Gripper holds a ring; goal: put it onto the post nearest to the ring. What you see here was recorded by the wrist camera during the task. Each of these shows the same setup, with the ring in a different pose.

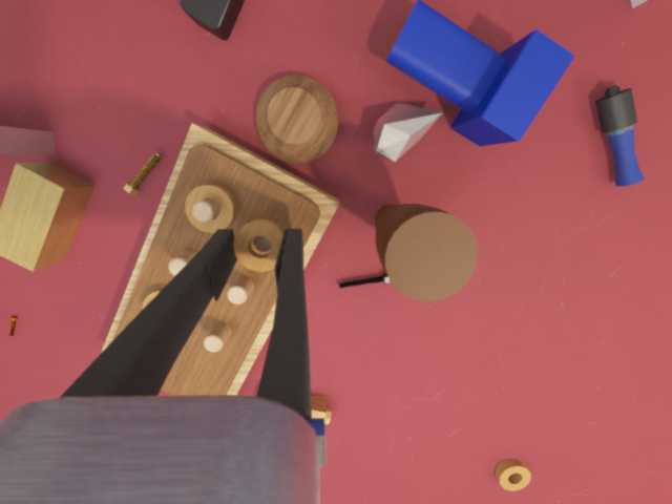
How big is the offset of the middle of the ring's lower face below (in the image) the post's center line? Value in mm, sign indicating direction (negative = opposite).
0.2
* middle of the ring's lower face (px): (262, 243)

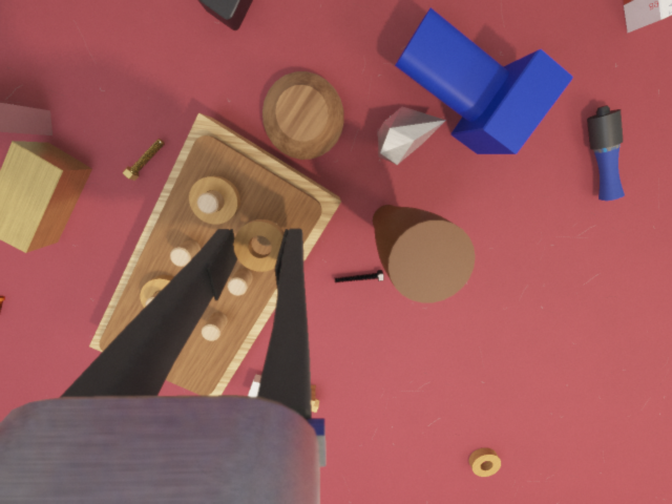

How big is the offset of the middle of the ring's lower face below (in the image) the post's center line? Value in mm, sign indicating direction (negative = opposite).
2.5
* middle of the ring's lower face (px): (262, 243)
